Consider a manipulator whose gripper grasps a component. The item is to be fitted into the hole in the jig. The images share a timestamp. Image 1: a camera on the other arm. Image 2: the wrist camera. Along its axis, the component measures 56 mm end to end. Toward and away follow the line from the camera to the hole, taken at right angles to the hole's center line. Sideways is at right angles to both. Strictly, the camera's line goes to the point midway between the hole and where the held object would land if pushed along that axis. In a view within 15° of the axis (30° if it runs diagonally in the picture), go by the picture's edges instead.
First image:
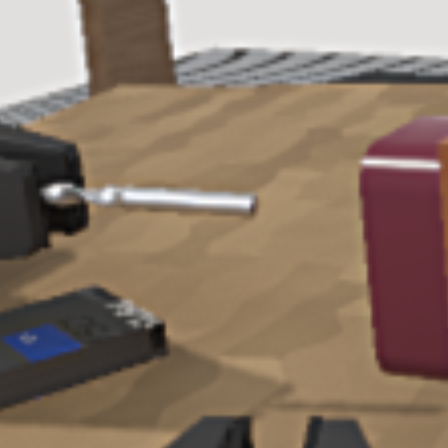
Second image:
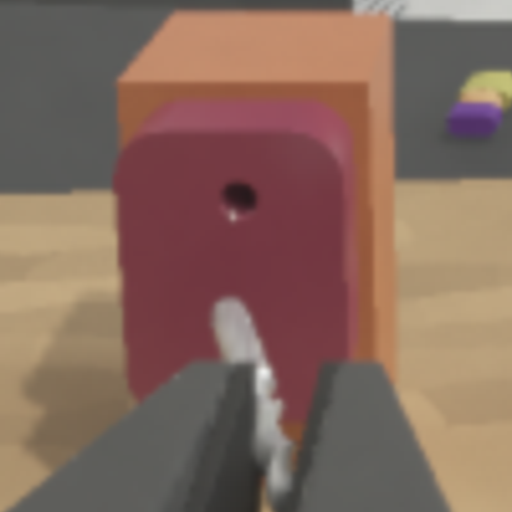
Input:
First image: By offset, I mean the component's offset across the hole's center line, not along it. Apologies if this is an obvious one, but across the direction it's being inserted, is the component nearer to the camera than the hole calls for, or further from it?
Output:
nearer
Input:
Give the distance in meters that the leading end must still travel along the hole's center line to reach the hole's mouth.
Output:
0.0274 m
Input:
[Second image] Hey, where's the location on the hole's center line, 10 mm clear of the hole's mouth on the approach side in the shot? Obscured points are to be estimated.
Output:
(226,225)
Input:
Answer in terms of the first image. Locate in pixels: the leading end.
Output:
(256,206)
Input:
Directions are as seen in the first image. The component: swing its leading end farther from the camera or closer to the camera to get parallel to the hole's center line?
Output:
Closer
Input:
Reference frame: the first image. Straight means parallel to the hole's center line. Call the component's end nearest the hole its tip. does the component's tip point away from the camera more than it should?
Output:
yes
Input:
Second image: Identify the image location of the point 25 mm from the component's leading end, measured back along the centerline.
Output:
(254,387)
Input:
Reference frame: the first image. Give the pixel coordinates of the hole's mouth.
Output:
(399,183)
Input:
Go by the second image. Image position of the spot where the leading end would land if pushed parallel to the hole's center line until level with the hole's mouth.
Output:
(261,234)
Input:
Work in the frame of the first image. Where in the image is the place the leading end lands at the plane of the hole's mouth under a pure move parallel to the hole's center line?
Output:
(394,215)
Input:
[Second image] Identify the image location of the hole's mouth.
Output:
(238,199)
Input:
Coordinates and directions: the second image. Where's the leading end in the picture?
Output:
(229,315)
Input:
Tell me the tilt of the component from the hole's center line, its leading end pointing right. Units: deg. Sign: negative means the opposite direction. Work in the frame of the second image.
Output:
-12
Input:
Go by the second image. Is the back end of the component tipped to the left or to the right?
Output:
right
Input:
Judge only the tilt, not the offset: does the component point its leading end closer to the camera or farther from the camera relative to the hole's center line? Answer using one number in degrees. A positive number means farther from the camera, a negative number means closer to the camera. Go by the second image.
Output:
11
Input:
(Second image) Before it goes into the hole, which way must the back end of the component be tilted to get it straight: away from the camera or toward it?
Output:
The back end must be tilted 11° away from the camera.
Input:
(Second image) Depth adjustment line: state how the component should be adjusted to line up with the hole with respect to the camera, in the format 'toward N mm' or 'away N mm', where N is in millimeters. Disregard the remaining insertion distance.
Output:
toward 3.4 mm
